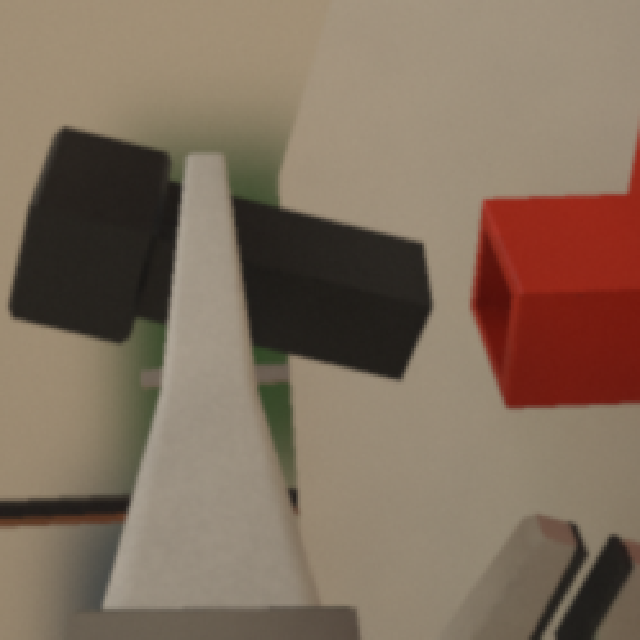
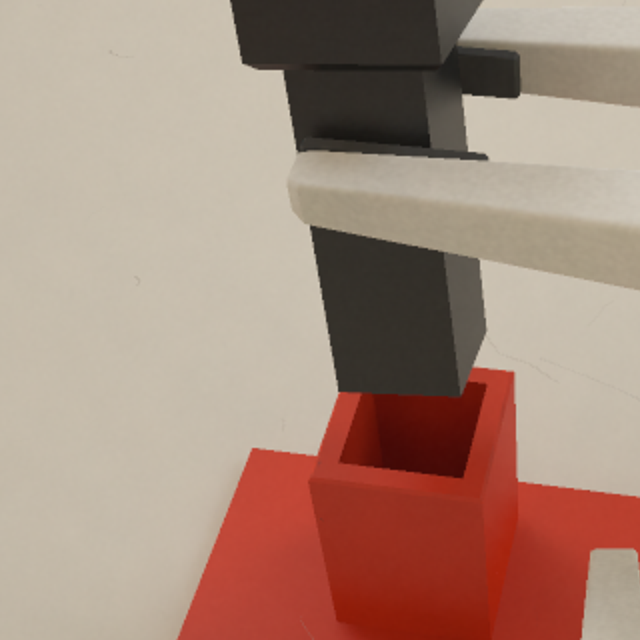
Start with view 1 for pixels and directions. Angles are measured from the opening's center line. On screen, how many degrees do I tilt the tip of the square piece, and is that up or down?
15°, up
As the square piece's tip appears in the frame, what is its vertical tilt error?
Tip tilted down
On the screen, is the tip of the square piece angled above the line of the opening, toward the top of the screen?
No
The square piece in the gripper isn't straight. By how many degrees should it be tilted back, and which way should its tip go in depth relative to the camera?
5°, tip toward the camera
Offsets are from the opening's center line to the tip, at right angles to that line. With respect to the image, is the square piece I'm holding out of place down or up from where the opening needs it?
down
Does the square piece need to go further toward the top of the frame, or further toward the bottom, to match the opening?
Further toward the top
